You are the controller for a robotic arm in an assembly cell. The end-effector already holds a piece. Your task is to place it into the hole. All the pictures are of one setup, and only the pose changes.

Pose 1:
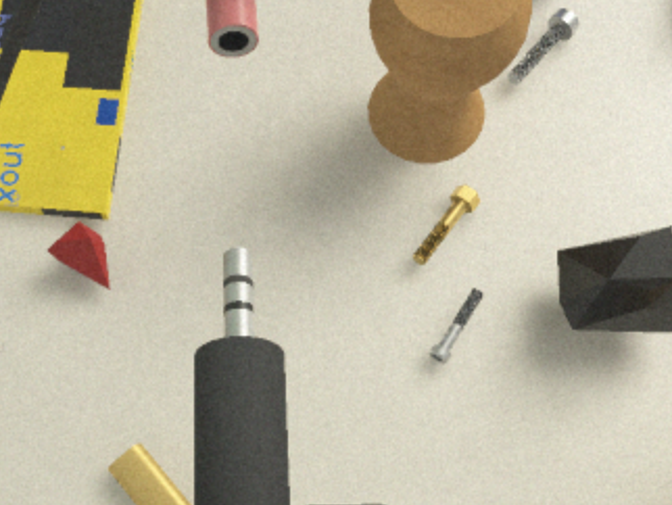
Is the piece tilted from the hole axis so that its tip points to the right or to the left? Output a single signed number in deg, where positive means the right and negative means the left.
+2

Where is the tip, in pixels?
[237, 251]

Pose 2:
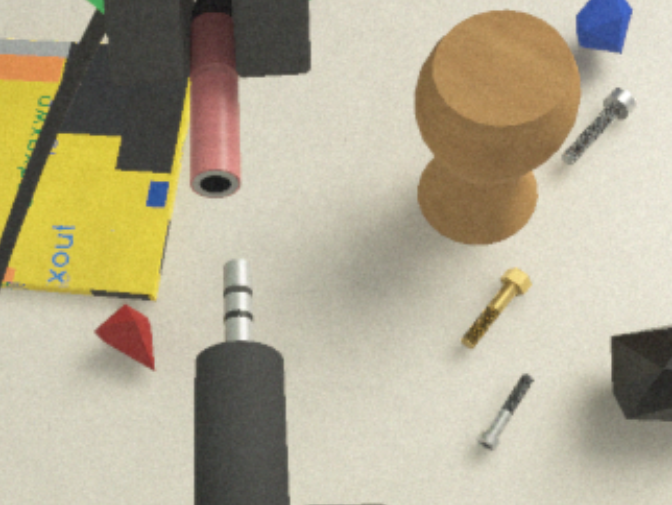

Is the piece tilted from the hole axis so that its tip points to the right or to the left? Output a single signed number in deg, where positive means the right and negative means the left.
0

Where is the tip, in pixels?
[237, 264]

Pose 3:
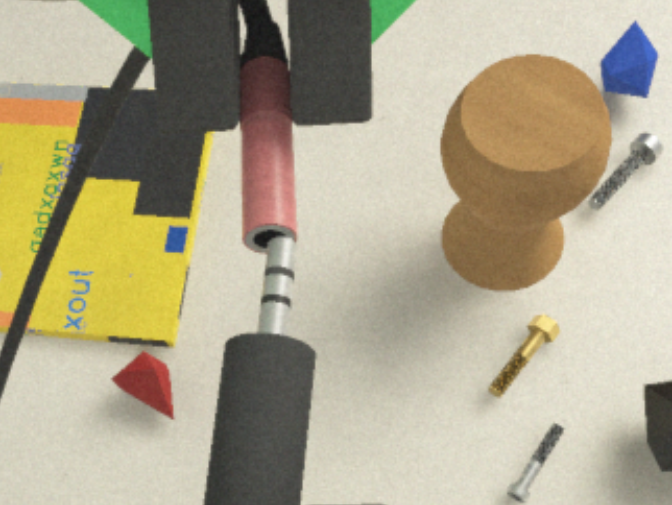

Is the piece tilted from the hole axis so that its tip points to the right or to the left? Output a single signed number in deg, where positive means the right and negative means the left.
+8

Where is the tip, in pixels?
[283, 241]

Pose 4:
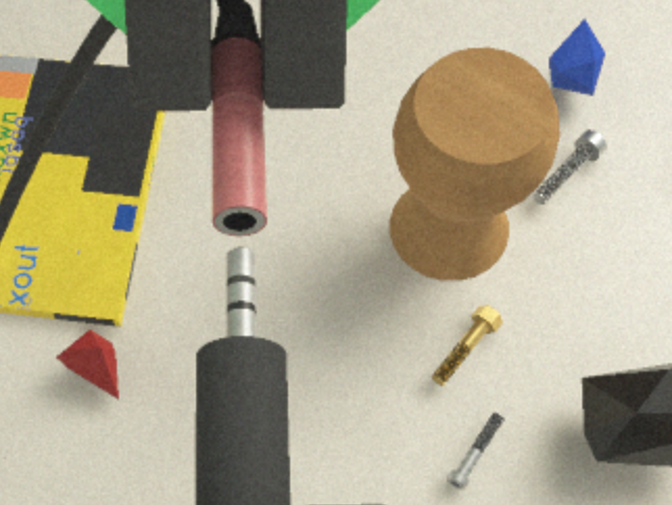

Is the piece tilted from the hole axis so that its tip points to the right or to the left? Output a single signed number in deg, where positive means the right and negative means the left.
+1

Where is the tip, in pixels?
[240, 251]

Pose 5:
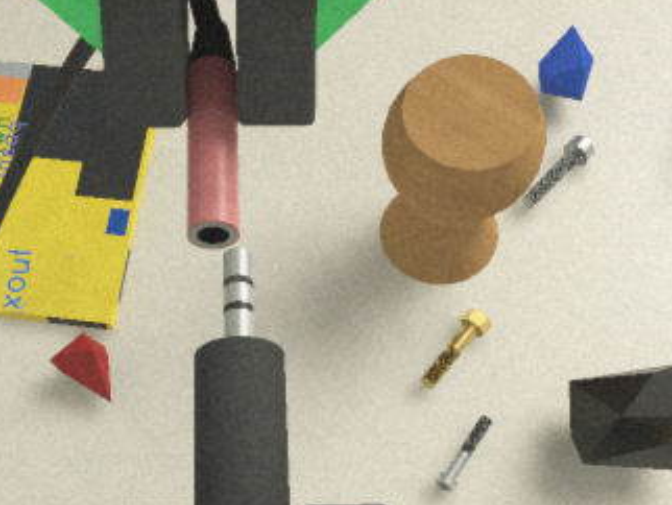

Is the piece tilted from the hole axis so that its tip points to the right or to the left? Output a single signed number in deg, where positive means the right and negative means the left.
0

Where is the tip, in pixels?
[237, 251]
